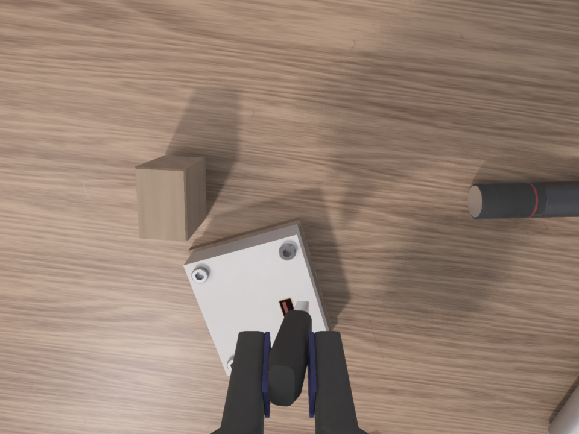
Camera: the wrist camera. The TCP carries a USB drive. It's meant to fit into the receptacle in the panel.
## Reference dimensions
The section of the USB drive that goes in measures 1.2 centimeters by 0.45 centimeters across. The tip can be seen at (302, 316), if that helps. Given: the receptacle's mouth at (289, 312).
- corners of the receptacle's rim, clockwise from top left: (278, 301), (290, 297), (299, 324), (287, 327)
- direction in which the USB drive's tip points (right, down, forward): [0.16, -0.17, 0.97]
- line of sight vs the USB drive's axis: 25.5°
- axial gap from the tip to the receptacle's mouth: 16.0 mm
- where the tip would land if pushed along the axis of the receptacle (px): (302, 295)

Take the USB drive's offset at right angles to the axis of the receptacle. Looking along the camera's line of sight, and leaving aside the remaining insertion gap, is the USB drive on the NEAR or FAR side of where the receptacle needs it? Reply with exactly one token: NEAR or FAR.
NEAR

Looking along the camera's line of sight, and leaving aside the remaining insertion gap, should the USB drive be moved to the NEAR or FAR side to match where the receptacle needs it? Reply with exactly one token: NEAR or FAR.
FAR

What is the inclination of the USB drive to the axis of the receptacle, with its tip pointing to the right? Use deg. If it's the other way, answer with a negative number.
8.1

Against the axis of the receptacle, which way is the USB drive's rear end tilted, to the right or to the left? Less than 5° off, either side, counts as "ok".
left

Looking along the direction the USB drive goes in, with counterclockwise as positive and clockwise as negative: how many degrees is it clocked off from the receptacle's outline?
-16.4°

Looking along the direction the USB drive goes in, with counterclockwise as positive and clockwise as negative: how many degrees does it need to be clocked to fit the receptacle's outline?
16.4°

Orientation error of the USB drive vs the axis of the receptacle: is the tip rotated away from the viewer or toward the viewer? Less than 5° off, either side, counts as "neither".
away

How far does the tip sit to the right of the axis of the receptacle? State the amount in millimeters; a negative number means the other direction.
5.3

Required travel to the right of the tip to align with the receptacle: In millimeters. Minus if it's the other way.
-5.3
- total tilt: 10.1°
